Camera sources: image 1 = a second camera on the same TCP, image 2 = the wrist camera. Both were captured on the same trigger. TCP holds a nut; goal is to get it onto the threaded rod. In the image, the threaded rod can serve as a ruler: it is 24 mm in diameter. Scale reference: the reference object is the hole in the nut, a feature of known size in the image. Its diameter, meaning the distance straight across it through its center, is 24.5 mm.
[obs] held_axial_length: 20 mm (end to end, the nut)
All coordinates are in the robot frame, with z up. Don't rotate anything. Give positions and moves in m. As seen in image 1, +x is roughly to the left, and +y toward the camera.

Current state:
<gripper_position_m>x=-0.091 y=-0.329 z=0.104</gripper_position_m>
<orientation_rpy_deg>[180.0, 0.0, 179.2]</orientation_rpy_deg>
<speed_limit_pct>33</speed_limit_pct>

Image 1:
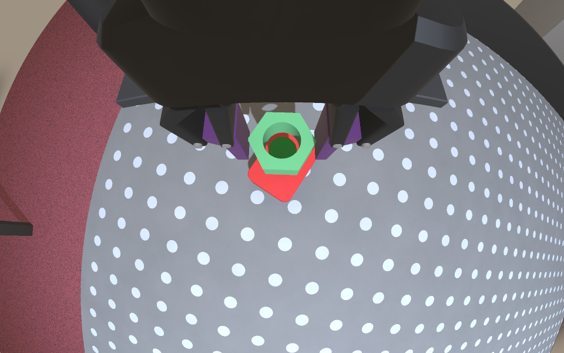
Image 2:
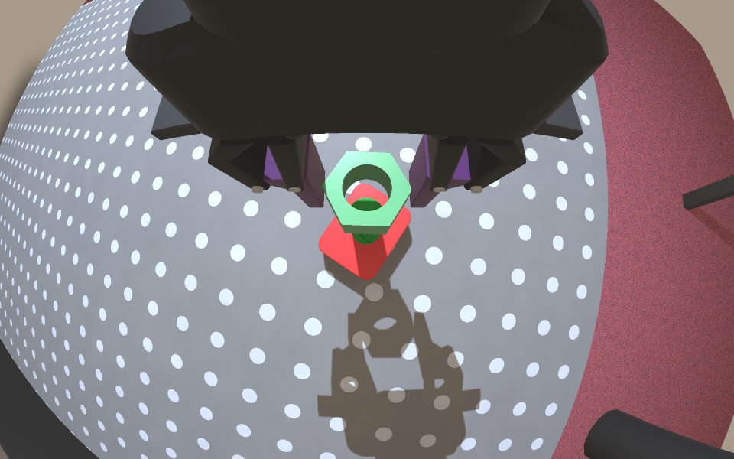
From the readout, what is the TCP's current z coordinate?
0.104

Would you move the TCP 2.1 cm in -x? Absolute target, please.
x=-0.112 y=-0.329 z=0.104
